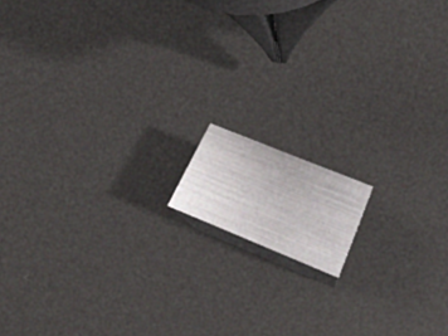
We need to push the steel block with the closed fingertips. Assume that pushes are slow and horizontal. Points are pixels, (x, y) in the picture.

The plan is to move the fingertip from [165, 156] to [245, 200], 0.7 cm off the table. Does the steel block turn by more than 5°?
No
